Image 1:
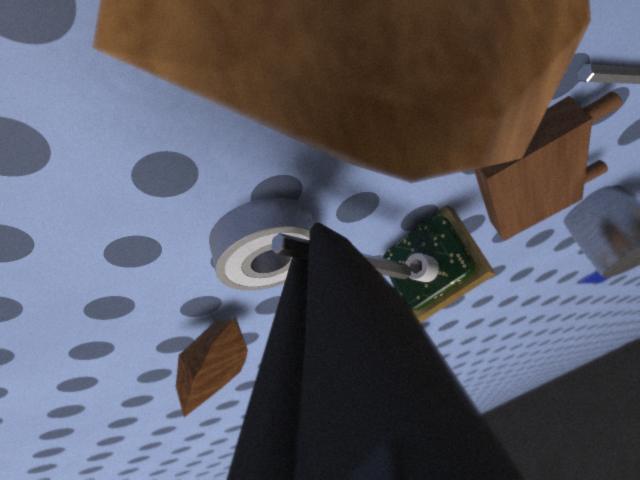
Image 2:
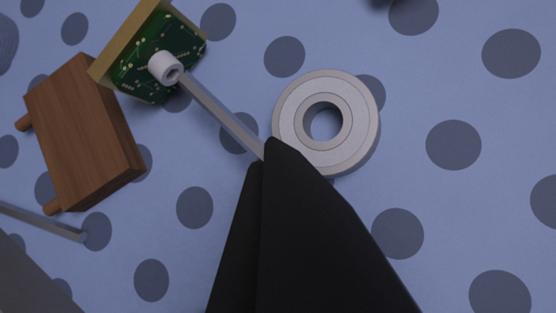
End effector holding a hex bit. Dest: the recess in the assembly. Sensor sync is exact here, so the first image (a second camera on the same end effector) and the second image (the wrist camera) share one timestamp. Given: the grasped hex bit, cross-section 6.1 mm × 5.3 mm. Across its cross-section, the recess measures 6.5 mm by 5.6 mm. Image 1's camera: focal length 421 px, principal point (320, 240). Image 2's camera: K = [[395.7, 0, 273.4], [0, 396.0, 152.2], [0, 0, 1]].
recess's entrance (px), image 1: (416, 266)
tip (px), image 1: (405, 271)
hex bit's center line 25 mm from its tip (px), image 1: (367, 263)
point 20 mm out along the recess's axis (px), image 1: (387, 258)
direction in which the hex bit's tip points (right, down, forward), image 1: [0.69, 0.17, 0.71]
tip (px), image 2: (183, 77)
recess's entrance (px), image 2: (172, 74)
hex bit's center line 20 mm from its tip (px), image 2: (217, 110)
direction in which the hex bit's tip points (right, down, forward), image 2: [-0.69, -0.64, 0.34]
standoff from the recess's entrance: 6.1 mm
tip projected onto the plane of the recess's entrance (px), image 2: (173, 68)
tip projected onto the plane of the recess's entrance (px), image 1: (414, 273)
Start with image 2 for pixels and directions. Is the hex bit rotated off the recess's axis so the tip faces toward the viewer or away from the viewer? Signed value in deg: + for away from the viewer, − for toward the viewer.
0.9
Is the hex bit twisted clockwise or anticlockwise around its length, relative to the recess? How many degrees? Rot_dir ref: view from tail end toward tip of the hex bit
3.5° clockwise
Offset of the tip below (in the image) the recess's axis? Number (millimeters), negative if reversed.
-1.9
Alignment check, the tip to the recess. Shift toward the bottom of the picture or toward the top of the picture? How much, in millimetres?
1.9 mm down
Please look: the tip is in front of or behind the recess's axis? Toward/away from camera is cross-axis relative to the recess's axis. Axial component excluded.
in front
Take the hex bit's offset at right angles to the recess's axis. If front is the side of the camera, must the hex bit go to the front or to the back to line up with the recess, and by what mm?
To the back, 2.5 mm.
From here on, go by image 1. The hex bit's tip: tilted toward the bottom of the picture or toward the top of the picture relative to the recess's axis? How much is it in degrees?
0.5° up
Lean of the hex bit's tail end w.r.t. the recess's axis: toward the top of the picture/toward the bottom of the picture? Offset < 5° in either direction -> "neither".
neither
